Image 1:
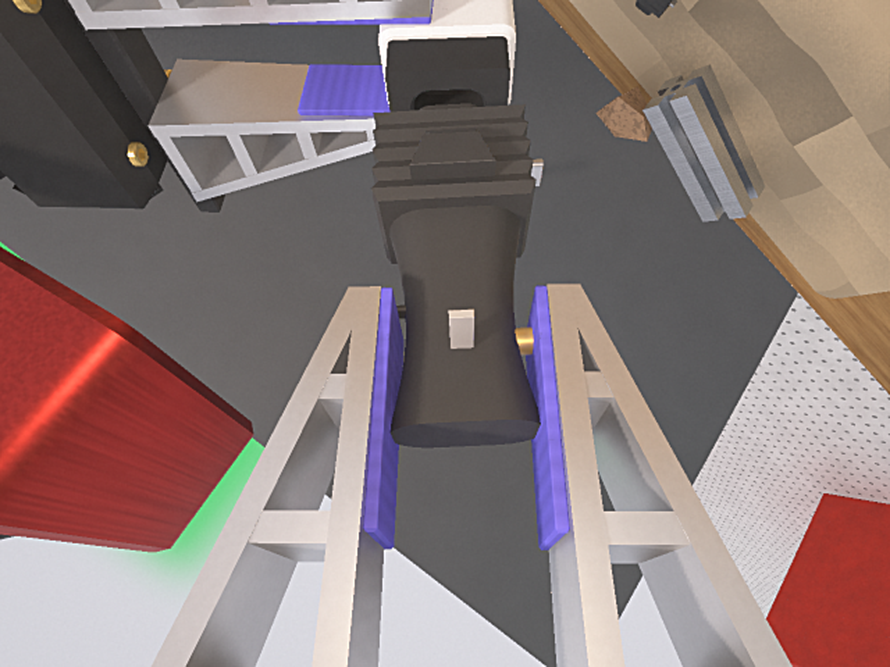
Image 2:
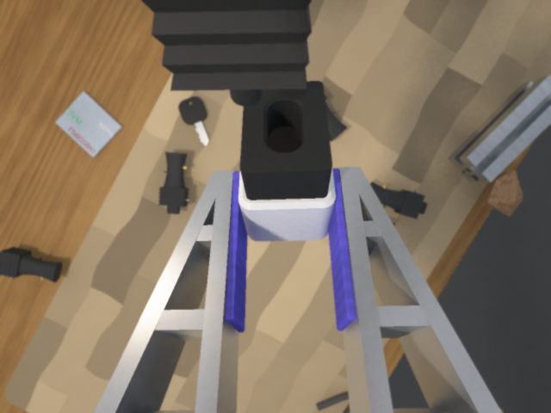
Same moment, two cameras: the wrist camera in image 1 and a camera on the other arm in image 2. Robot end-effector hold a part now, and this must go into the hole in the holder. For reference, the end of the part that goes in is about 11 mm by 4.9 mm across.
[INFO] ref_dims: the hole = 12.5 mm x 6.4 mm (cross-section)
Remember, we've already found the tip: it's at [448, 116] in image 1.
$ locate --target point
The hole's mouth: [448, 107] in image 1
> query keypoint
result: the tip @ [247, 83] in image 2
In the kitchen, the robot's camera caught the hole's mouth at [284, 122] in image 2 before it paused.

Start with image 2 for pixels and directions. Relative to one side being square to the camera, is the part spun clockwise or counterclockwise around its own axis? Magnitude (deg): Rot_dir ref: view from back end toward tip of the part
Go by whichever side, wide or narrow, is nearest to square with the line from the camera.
clockwise, 6 degrees

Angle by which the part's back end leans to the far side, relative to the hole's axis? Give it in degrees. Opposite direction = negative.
2

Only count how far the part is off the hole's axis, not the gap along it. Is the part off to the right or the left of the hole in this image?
The left

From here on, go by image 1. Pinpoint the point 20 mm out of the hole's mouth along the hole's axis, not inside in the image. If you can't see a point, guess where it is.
[449, 193]

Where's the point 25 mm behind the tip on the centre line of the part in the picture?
[455, 243]

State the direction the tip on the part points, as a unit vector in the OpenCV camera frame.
[-0.04, -0.90, 0.44]

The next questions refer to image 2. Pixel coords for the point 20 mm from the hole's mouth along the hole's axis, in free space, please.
[281, 7]

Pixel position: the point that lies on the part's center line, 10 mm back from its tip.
[241, 17]

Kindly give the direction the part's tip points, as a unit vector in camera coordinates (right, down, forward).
[0.01, 0.53, 0.85]

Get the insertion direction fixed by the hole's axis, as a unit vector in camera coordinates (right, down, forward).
[0.04, 0.51, 0.86]

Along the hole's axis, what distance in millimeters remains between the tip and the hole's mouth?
8.7 mm

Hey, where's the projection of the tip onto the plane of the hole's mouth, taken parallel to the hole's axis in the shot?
[253, 123]

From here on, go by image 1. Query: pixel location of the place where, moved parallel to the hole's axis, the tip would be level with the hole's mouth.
[448, 80]

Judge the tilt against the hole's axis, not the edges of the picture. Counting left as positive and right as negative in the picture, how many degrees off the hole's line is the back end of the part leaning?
-2°

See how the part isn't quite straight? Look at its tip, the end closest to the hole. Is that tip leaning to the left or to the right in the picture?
Left

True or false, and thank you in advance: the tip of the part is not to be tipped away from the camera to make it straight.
False

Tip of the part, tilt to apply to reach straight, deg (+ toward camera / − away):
-2°
